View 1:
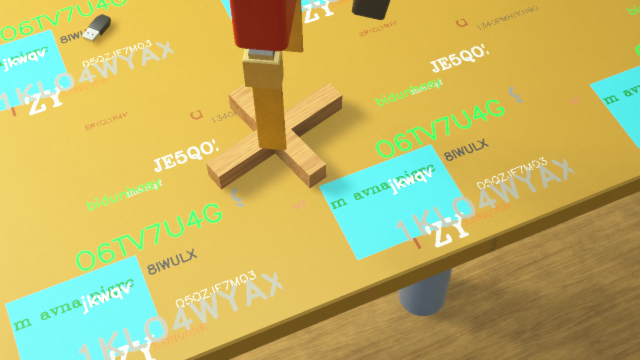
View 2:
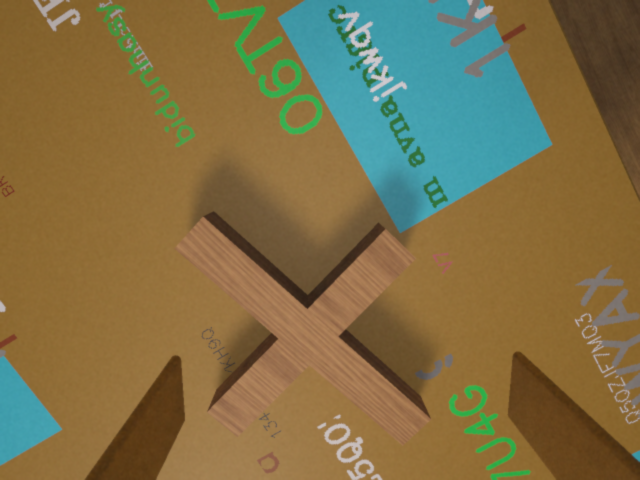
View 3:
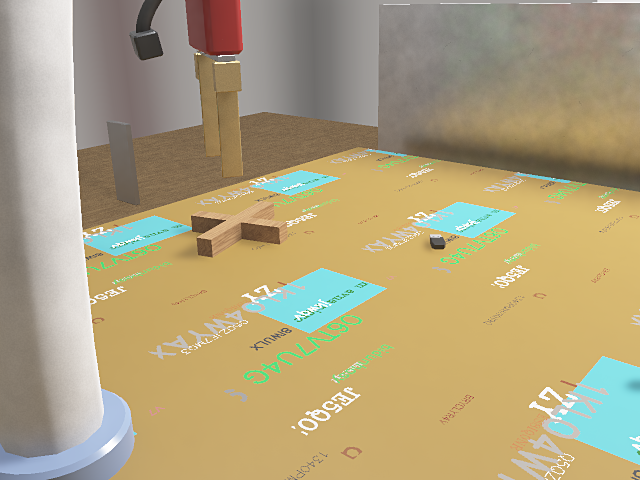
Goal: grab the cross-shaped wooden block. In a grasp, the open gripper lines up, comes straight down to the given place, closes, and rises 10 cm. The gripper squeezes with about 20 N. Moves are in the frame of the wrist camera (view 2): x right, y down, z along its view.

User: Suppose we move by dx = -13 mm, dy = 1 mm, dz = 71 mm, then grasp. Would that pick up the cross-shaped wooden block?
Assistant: Yes

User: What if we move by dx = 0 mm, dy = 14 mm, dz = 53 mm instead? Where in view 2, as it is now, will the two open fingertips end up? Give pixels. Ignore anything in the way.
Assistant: [223, 378] and [454, 375]
